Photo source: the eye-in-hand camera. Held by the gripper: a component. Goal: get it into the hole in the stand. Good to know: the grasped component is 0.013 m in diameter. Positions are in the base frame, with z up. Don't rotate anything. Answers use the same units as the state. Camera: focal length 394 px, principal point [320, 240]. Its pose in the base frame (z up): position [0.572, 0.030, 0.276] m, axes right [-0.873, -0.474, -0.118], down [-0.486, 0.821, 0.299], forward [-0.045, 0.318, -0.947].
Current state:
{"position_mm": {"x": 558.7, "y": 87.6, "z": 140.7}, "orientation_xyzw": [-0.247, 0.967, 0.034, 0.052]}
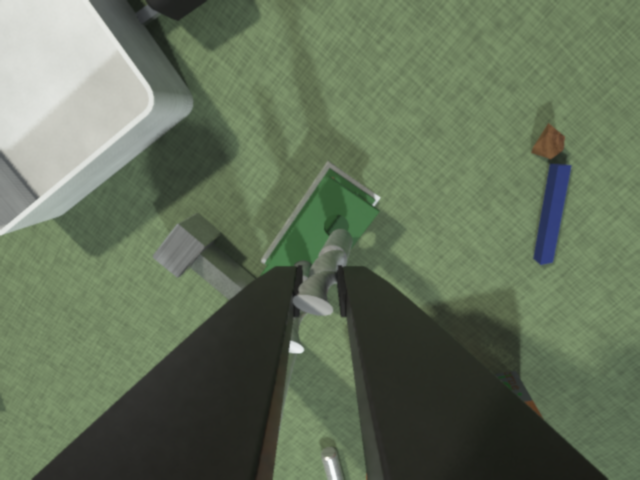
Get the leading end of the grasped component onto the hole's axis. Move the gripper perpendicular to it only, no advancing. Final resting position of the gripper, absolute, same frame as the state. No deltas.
{"x": 562.8, "y": 85.6, "z": 141.1}

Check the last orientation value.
[-0.247, 0.967, 0.034, 0.052]

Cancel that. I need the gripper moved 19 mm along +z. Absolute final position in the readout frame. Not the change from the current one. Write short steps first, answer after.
Now at {"x": 558.7, "y": 87.6, "z": 140.7}
Move by {"x": 0.0, "y": 0.0, "z": 19.0}
x: 558.7 + 0.0 = 558.7
y: 87.6 + 0.0 = 87.6
z: 140.7 + 19.0 = 159.7
Final answer: {"x": 558.7, "y": 87.6, "z": 159.7}
